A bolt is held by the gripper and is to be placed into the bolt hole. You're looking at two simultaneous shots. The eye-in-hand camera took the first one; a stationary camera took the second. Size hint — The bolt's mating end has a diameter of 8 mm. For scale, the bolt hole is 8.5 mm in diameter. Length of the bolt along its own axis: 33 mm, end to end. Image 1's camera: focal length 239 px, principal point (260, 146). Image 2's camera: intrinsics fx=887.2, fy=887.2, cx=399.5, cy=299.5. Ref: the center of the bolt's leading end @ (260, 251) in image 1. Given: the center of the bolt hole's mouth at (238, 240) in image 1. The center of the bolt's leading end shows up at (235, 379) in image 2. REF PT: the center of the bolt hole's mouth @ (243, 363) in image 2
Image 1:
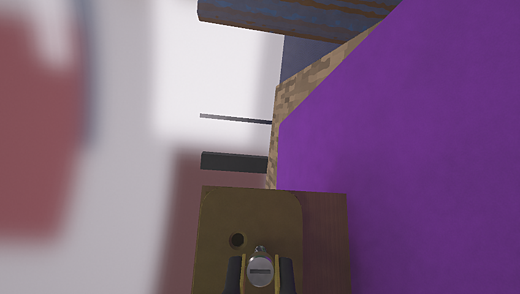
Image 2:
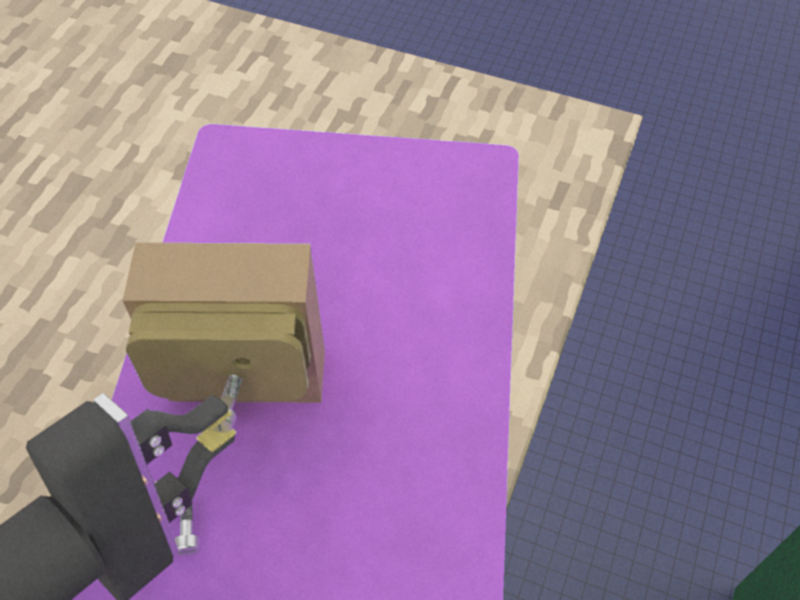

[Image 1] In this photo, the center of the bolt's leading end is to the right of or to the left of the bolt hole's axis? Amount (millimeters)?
Right, 14.3 mm

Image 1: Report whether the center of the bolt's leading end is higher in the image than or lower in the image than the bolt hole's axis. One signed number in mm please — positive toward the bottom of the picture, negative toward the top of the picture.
+6.9

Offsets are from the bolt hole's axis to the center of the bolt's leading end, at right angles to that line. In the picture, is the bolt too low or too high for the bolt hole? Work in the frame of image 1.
It's too low in the picture.

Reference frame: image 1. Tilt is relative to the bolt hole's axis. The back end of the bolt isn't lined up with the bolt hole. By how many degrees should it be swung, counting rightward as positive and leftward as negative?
+11°

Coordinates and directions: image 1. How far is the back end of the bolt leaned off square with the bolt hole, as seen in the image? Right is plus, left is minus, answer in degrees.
-11°

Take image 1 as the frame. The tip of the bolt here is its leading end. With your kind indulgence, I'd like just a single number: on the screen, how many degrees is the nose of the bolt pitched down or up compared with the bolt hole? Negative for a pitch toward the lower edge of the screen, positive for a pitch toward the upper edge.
+7°

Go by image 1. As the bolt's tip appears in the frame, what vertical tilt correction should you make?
Tip tilted down
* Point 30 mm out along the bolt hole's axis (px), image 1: (243, 247)
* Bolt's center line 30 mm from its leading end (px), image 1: (260, 269)
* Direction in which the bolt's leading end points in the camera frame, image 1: [0.01, 0.13, 0.99]
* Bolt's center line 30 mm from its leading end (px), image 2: (220, 420)
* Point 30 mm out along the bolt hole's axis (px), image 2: (236, 411)
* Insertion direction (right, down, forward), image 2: [0.01, -0.82, 0.57]
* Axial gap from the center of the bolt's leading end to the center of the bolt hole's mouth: 1.7 mm
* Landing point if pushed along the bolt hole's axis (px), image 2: (235, 376)
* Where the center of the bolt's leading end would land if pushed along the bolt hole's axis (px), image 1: (260, 251)

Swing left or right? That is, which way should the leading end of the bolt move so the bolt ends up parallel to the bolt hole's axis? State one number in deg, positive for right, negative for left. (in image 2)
-9

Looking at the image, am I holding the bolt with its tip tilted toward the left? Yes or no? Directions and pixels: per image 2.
No
